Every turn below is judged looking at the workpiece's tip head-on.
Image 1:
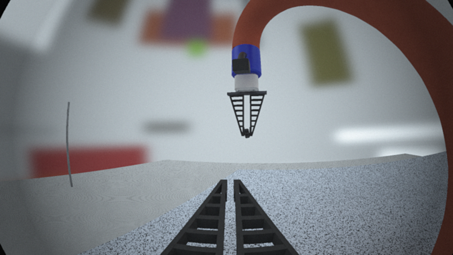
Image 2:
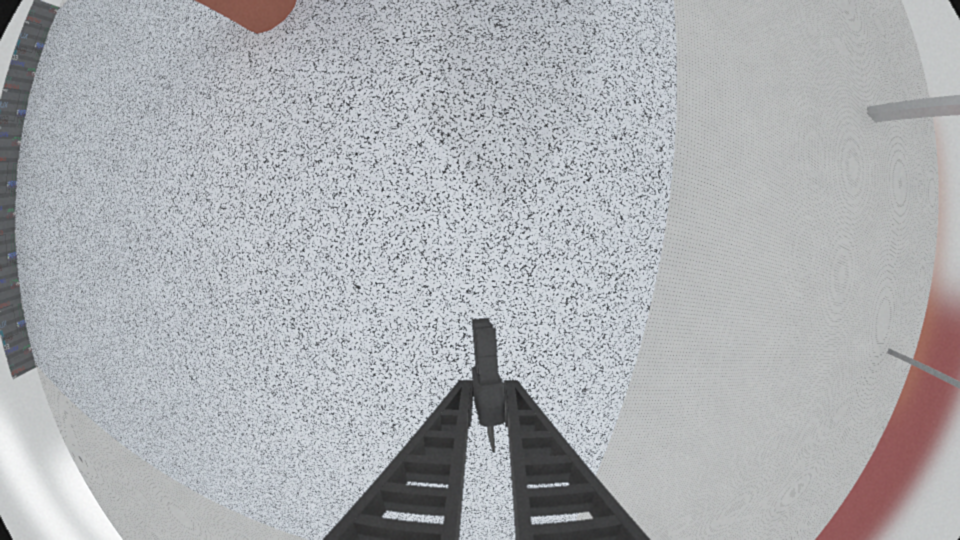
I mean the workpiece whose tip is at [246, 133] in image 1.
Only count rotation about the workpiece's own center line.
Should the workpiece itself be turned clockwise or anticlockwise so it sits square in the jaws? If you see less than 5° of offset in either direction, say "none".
Clockwise
